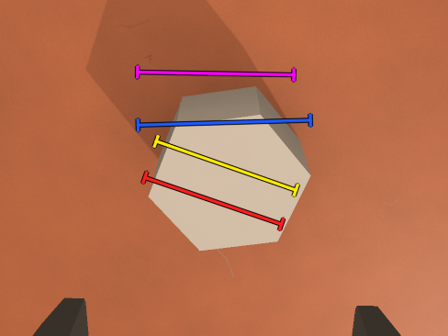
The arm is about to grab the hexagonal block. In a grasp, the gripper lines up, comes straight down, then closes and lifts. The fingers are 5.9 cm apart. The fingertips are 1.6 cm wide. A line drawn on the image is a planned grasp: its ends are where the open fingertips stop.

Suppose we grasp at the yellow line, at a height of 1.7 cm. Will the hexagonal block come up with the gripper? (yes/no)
yes
